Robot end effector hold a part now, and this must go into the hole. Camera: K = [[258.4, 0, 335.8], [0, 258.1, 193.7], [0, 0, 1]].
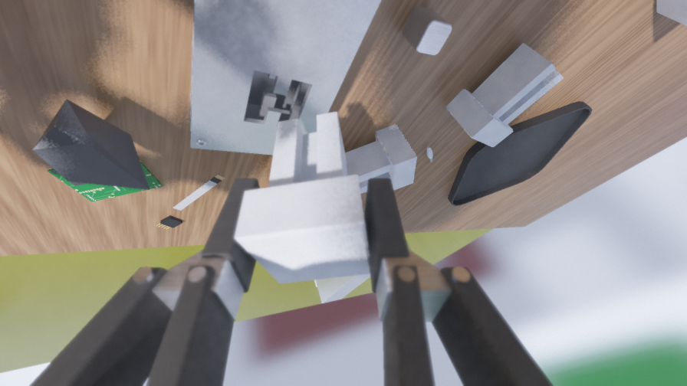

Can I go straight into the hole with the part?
Not yet. Tilt the part's tail end 14 degrees to the right and 7 degrees away from the viewer, pivoting on its tip. Turn it 34 degrees clockwise, as seen from its tail end. Move the part 1.27 cm to the left and 0.73 cm toward the viewer. Then guide it straight in.
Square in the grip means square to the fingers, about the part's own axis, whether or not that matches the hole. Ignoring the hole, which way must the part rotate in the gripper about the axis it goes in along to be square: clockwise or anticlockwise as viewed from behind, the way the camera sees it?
clockwise
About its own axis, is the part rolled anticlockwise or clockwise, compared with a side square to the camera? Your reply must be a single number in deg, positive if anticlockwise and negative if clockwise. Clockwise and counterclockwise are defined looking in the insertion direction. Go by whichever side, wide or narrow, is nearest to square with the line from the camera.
14
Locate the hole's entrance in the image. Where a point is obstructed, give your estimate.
(277, 103)
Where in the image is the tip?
(314, 140)
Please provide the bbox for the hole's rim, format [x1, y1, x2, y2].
[243, 71, 312, 128]
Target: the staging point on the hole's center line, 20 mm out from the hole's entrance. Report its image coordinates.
(284, 126)
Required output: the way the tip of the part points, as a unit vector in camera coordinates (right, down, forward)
[-0.05, -0.78, 0.62]
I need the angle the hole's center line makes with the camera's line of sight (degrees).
37 degrees
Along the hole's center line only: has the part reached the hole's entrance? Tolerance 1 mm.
No
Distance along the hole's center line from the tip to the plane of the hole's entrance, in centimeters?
2.85 cm
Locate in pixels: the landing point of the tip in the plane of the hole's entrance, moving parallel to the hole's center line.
(301, 106)
